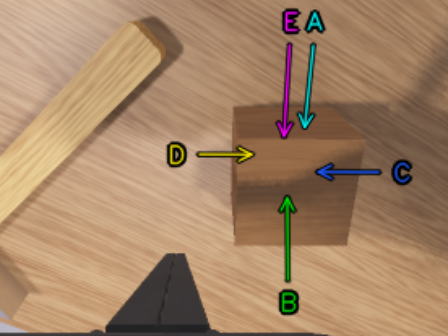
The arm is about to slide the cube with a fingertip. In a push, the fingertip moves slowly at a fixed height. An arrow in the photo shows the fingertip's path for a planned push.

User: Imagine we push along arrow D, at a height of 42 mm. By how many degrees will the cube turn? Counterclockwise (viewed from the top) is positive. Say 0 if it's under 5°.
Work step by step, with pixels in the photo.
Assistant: The push goes from [198, 154] to [251, 154].
In the photo, it goes mostly right.
The center of mass is at [286, 171]. Projected to the push's height, it's at [289, 180].
The push's line passes above the center of mass.
Pushing right, above the center of mass, turns it clockwise.
Answer: -8
